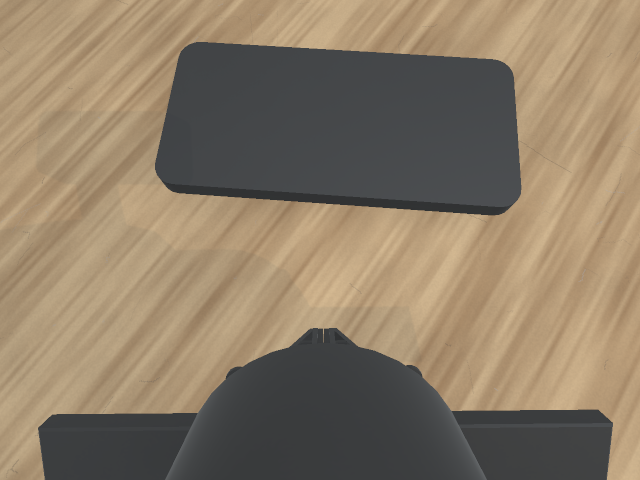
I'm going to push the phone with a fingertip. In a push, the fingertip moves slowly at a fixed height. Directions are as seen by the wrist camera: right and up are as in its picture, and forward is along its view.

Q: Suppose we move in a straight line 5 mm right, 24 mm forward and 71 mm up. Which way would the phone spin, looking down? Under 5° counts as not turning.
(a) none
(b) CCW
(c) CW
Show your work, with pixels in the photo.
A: The push goes from (323, 335) to (334, 148).
In the photo, it goes mostly up.
The center of mass is at (339, 124).
The push's line passes through the center of mass.
Pushing up, through the center of mass, slides it with almost no turn.
Answer: a

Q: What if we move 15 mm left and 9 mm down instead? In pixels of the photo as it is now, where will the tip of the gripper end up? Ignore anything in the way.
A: (280, 361)
